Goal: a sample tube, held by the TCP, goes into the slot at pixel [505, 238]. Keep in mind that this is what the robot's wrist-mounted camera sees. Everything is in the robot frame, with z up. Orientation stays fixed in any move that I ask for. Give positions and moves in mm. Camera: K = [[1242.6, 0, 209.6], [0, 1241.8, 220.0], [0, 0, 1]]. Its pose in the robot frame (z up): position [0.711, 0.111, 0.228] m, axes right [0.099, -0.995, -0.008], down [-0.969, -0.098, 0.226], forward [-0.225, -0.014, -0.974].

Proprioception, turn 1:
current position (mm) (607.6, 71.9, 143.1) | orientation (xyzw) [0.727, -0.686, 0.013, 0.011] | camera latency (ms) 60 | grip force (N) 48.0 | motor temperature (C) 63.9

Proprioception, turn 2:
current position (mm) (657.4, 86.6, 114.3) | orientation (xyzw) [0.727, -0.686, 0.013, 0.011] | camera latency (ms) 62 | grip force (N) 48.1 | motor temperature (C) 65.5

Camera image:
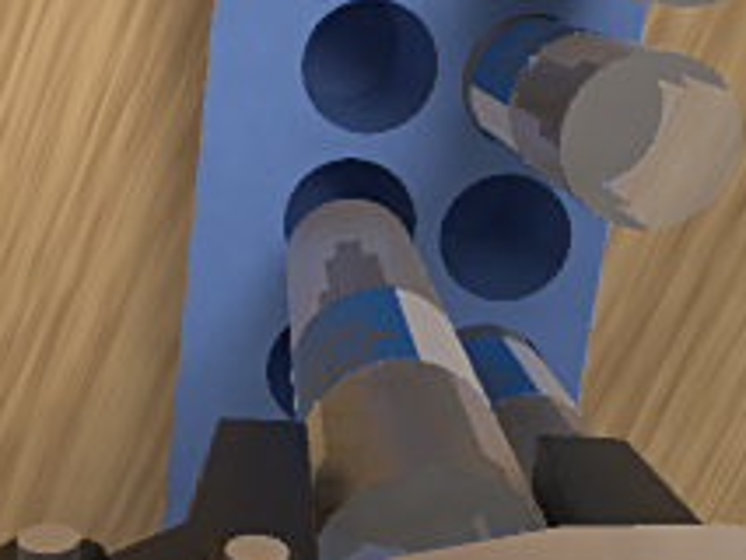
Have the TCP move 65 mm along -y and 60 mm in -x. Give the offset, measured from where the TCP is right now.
(-60.0, -65.0, 0.0)
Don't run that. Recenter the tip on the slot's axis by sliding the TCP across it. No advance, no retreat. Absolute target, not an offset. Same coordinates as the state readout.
(663.5, 59.5, 114.3)
